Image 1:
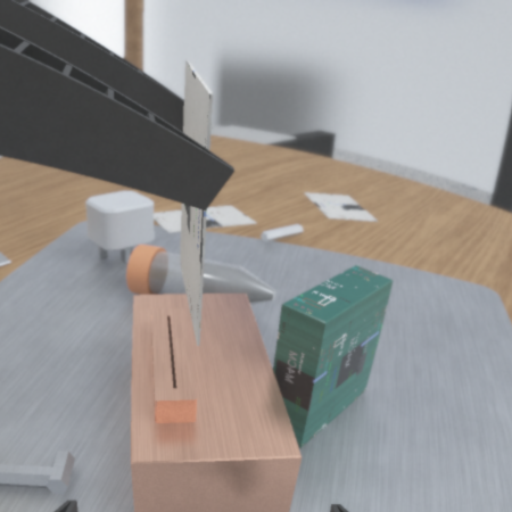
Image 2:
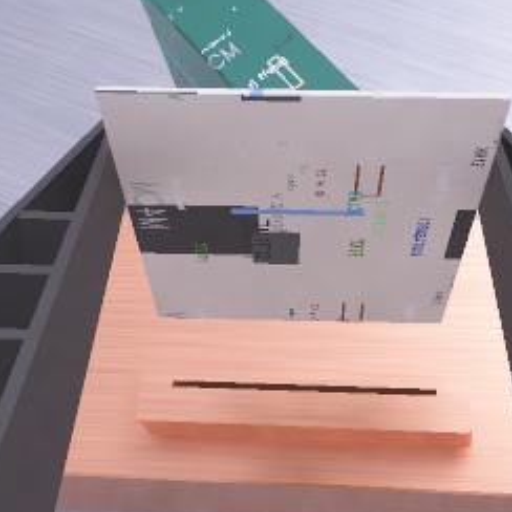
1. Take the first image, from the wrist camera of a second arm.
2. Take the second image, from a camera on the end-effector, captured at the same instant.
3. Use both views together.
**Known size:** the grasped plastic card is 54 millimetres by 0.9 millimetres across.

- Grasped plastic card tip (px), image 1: [188, 301]
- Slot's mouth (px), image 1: [171, 348]
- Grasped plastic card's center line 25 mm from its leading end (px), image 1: [190, 243]
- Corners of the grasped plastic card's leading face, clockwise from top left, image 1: [180, 266], [182, 266], [199, 343], [196, 343]
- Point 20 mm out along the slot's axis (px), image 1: [171, 304]
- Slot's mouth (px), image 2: [302, 387]
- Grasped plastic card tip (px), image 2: [299, 318]
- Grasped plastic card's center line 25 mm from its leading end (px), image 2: [300, 269]
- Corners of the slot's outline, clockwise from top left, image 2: [177, 380], [431, 389], [431, 395], [176, 386]
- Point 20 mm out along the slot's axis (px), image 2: [289, 356]
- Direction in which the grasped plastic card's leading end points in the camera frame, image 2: [0.01, 0.58, 0.81]
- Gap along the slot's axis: 22.4 mm
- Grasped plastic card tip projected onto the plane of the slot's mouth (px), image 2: [313, 357]
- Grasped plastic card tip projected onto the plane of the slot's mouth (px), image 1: [187, 350]

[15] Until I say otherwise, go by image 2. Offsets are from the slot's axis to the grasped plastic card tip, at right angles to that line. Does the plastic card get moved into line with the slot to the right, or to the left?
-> left

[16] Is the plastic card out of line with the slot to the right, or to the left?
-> right

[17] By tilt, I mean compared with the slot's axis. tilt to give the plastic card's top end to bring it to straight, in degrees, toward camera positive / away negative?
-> -3°

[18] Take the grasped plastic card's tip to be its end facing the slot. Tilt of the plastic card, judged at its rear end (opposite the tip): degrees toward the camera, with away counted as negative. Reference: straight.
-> 3°

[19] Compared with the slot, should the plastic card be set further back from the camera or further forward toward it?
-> Further forward

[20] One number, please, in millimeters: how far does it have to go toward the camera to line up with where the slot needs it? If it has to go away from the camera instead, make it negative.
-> +5.1 mm

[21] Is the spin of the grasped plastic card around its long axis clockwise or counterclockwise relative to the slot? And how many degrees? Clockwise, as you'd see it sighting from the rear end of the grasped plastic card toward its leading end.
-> 3° counterclockwise

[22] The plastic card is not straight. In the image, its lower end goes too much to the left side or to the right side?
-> left

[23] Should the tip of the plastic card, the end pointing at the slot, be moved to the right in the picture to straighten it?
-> Yes
